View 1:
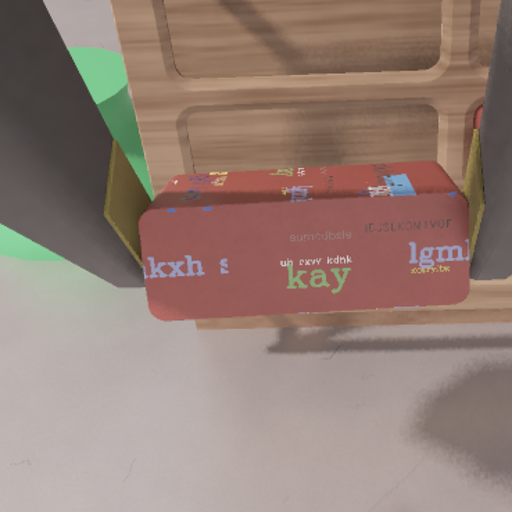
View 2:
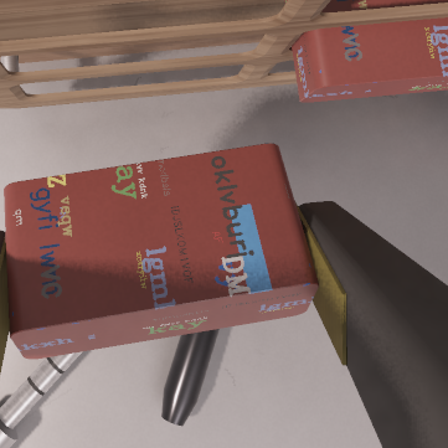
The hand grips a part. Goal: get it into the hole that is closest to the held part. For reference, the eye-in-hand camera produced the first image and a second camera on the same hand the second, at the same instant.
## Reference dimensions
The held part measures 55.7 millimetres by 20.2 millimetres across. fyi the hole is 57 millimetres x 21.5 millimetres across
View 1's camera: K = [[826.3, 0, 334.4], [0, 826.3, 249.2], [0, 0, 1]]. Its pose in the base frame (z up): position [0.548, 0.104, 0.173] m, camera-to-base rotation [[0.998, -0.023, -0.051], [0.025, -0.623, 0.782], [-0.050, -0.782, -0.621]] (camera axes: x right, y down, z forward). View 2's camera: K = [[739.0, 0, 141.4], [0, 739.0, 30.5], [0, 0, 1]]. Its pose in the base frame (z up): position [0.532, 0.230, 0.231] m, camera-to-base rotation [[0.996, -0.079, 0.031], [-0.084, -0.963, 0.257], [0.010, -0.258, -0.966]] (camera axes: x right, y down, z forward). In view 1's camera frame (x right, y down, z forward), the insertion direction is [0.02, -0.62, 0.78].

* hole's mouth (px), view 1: (313, 151)
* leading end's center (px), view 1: (307, 216)
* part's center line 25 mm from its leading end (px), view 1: (306, 252)
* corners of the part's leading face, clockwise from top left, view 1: (164, 175), (444, 159), (445, 256), (175, 271)
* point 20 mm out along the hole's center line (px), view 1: (309, 201)
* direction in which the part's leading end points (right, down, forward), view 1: [-0.02, -0.29, 0.96]
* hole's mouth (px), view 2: (132, 58)
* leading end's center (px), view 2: (144, 183)
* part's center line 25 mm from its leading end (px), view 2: (164, 305)
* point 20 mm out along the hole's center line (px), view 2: (141, 150)
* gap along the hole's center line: 27.0 mm
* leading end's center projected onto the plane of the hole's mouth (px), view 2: (132, 57)
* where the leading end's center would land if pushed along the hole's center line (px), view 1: (312, 146)
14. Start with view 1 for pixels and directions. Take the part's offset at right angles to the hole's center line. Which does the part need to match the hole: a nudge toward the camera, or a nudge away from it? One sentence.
It needs a nudge away from the camera.
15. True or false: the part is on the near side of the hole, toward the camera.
True
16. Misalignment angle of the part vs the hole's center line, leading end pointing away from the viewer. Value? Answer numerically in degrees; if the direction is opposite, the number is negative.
22.0
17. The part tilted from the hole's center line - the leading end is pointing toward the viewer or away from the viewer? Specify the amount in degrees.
away, 22.0°
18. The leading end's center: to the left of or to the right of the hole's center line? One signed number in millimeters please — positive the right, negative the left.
-0.2
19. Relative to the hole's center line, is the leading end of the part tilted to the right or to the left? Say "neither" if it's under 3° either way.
neither
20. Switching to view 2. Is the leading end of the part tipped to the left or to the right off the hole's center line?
left
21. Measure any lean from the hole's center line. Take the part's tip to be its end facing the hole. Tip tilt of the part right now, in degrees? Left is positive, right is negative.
+3.8°
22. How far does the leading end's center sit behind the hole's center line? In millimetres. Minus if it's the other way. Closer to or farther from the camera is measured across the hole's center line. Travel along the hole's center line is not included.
-1.2
